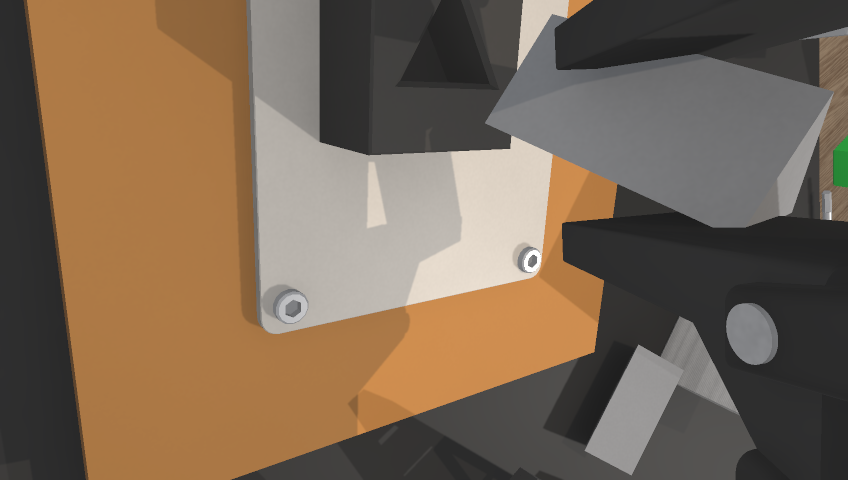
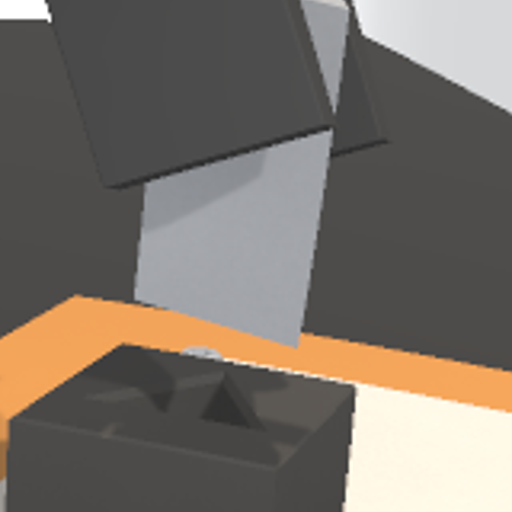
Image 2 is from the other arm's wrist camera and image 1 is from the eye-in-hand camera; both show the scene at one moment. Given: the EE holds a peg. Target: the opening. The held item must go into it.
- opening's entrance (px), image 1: [452, 48]
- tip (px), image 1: [532, 86]
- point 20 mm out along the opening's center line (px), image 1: [542, 47]
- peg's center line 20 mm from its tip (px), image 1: [648, 130]
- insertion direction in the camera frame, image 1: [-0.58, -0.25, 0.78]
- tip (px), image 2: [230, 301]
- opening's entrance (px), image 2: [191, 398]
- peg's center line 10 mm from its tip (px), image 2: [242, 219]
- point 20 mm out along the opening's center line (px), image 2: [201, 226]
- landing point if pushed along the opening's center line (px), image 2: [222, 420]
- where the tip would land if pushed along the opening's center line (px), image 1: [475, 83]
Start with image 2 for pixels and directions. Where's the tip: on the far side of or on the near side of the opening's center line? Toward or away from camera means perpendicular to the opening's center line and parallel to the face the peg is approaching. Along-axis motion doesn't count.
near side
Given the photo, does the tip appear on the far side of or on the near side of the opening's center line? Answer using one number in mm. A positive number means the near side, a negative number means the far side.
+6.7
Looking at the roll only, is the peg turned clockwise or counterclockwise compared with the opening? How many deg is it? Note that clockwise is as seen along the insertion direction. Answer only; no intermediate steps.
0.9° counterclockwise
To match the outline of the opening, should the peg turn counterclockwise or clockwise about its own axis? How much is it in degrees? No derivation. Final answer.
0.9° clockwise
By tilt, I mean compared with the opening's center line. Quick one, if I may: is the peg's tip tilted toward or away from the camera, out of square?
Away
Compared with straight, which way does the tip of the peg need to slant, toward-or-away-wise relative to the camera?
Toward the camera
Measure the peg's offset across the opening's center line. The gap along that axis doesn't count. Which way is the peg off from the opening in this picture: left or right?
right
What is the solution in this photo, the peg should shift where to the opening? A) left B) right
A
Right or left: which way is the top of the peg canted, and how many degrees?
Right, 3.7 degrees
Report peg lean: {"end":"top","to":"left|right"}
{"end":"top","to":"right"}
